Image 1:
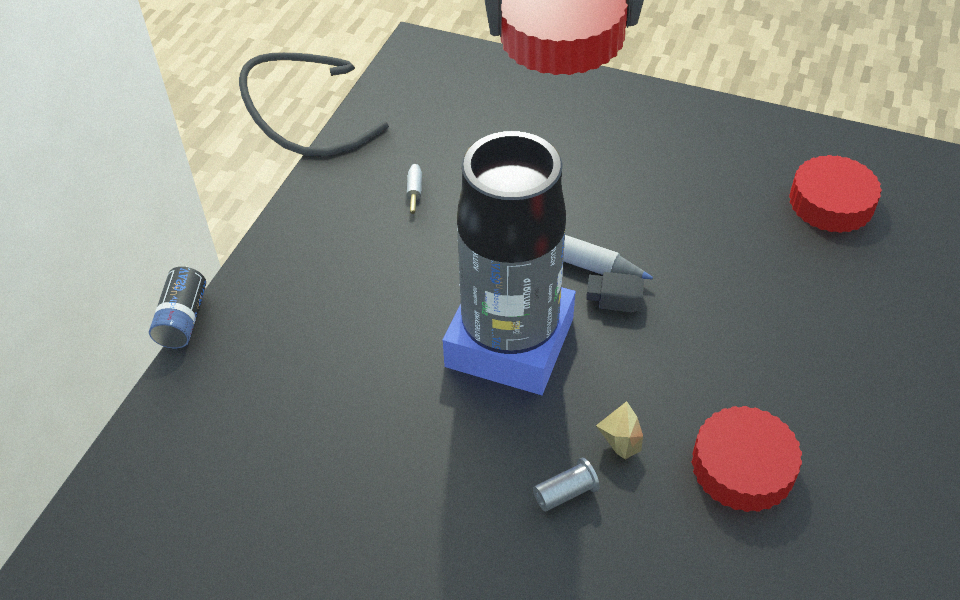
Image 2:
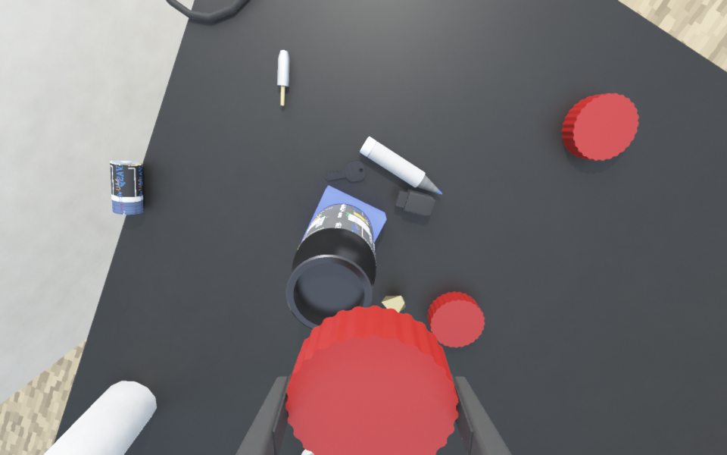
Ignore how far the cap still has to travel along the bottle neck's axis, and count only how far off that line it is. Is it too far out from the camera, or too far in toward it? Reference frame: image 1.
Too far out from the camera, 9.5 mm.
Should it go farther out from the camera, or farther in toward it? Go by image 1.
Farther in toward the camera, 9.5 mm.
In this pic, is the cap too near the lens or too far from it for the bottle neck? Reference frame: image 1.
Too far
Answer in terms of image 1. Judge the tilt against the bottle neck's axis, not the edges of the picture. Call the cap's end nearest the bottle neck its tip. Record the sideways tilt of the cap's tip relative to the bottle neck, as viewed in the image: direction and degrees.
Right, 2°
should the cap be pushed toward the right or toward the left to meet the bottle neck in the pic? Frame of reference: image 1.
toward the left
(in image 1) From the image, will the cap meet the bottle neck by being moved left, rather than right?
Yes
